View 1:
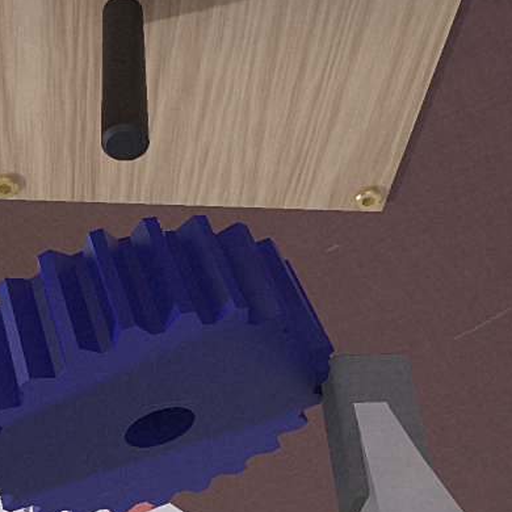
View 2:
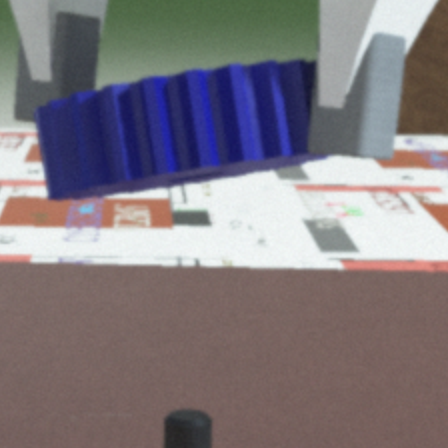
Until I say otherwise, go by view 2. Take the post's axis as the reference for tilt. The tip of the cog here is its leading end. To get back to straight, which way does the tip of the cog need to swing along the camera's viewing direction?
Away from the camera
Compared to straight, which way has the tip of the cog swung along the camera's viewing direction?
Toward the camera
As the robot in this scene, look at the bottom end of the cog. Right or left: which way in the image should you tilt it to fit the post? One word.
left
